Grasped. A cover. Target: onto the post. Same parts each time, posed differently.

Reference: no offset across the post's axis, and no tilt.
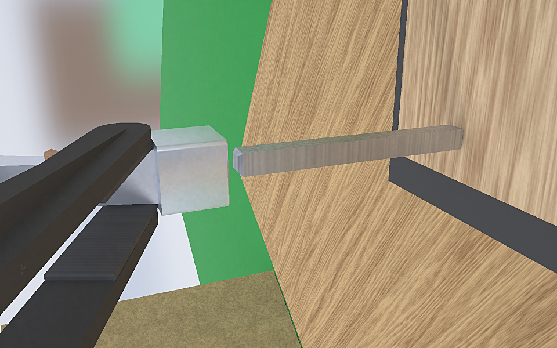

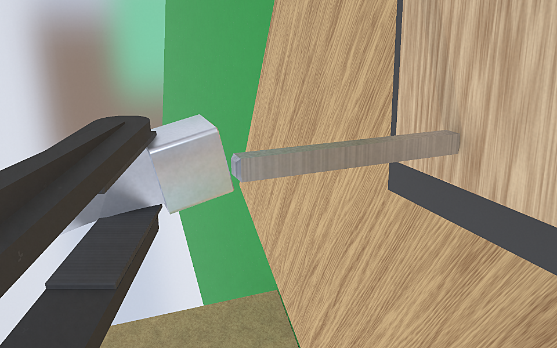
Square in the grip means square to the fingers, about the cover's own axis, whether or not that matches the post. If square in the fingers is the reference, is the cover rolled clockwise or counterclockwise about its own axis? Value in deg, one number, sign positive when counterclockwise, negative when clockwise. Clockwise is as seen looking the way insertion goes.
+0.1
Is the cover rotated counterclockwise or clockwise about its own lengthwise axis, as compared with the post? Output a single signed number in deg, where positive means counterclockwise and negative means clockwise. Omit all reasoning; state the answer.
-2.4
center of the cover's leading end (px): (216, 151)
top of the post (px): (233, 168)
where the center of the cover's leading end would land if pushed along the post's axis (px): (233, 149)

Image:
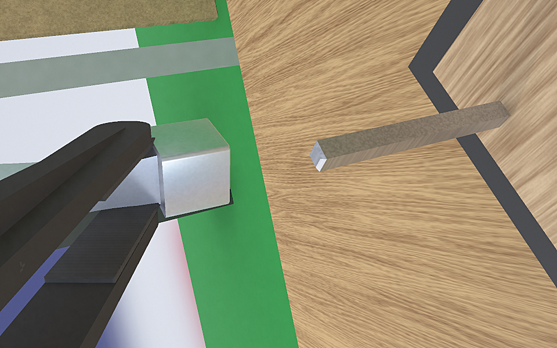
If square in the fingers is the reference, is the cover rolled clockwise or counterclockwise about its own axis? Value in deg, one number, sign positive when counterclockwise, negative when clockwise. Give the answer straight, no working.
-13.3
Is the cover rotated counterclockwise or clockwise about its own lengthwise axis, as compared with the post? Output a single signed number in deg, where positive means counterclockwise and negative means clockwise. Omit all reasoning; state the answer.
+26.9
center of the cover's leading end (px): (218, 160)
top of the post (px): (314, 156)
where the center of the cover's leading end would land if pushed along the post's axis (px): (305, 141)

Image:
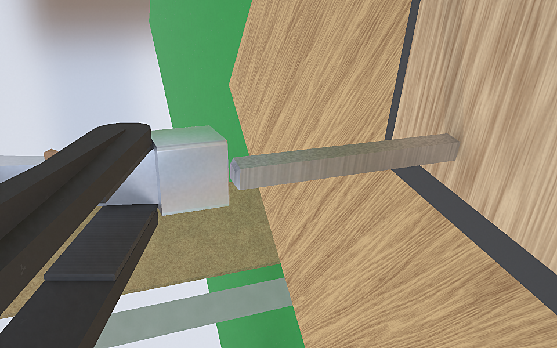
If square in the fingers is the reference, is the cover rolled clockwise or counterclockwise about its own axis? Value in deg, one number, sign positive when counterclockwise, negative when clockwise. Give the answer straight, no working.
0.0
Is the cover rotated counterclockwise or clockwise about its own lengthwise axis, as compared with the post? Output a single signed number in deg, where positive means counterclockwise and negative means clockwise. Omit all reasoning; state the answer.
+11.5
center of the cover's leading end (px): (219, 164)
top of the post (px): (232, 174)
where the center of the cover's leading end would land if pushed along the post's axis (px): (232, 162)

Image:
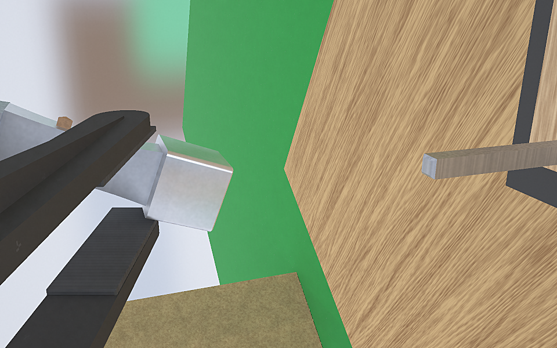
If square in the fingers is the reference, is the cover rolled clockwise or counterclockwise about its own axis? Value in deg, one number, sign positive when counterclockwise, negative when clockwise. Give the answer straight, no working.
0.0
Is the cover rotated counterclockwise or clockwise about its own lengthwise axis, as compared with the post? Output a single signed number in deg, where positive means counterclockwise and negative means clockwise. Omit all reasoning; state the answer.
0.0
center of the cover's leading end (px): (215, 190)
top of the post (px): (426, 166)
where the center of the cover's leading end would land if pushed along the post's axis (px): (426, 166)

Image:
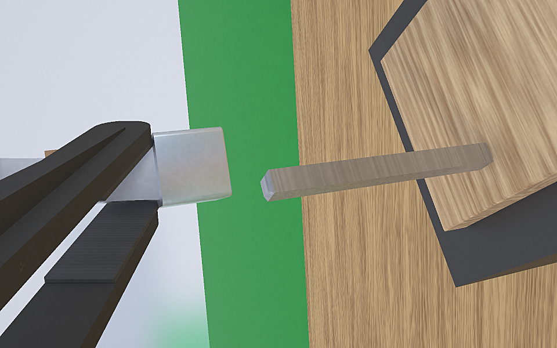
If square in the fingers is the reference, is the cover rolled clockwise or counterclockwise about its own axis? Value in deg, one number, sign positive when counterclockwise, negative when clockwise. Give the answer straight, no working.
+23.7
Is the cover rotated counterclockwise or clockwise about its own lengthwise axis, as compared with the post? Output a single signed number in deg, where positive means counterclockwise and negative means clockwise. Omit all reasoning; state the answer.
-17.4
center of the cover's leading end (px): (219, 165)
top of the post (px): (264, 186)
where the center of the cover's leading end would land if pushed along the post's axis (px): (254, 160)

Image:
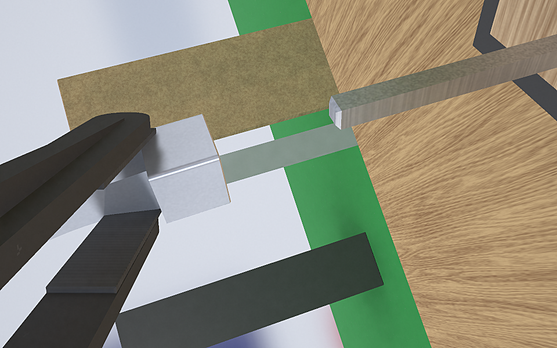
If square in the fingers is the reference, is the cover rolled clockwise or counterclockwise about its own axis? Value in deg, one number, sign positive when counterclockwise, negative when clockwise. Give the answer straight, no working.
-26.2
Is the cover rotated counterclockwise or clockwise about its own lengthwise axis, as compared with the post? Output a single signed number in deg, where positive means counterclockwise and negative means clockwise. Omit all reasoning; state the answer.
+0.6
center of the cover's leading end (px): (217, 158)
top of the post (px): (332, 113)
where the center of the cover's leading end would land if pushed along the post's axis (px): (331, 125)

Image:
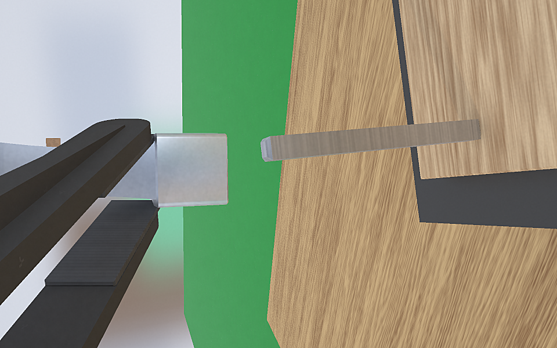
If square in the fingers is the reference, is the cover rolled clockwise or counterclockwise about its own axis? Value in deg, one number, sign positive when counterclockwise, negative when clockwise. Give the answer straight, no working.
+17.4
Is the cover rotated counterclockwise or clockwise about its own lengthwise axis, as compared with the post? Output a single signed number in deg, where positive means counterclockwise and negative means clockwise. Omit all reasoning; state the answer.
-3.7
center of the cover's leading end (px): (219, 169)
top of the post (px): (263, 149)
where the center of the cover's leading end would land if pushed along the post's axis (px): (268, 164)
